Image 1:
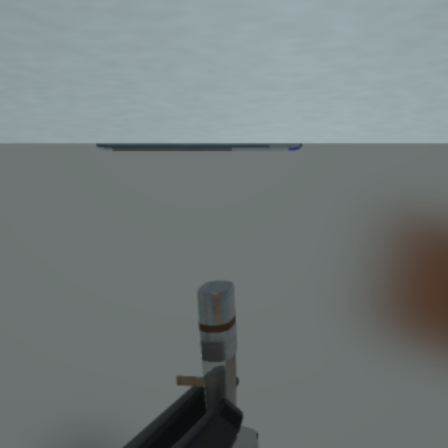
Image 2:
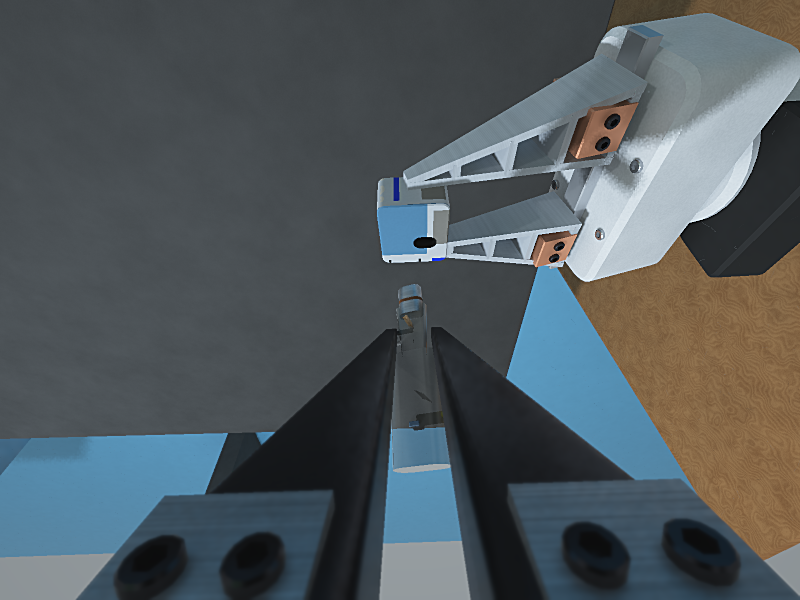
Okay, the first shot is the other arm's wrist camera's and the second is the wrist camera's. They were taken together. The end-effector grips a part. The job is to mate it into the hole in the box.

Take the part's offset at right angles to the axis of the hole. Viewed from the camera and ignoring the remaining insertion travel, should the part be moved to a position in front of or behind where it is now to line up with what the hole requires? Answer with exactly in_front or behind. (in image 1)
in_front
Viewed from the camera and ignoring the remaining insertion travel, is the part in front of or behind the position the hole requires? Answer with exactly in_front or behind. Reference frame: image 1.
behind
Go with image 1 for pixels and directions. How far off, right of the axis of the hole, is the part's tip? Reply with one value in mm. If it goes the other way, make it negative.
-1.1
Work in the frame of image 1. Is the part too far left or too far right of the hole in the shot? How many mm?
Left, 1.1 mm
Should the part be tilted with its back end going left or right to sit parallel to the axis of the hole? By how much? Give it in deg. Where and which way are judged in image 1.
Left, 3°
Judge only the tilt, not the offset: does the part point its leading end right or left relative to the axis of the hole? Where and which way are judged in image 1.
Left
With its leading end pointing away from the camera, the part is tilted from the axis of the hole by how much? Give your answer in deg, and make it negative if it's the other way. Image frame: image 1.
2
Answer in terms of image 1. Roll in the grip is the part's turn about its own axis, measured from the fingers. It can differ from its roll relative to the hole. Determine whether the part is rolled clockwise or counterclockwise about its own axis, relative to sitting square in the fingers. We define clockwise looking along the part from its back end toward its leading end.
Counterclockwise
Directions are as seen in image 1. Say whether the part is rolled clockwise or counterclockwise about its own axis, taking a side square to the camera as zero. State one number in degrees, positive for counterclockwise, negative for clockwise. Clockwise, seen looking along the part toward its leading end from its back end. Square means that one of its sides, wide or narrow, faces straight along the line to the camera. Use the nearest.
16
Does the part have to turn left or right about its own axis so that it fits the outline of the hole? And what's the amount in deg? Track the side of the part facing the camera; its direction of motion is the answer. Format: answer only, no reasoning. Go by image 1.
Right, 17°
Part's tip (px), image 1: (215, 286)
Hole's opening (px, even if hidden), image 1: (222, 144)
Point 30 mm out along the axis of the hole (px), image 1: (222, 341)
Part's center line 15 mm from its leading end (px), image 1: (220, 380)
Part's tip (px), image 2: (409, 289)
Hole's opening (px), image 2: (424, 242)
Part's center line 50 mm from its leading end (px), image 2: (420, 440)
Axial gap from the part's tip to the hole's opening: 23.4 mm
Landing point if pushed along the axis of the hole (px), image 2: (408, 241)
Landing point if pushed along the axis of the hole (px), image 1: (215, 140)
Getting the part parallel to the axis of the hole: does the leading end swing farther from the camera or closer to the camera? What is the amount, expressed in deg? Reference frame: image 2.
Farther, 3°
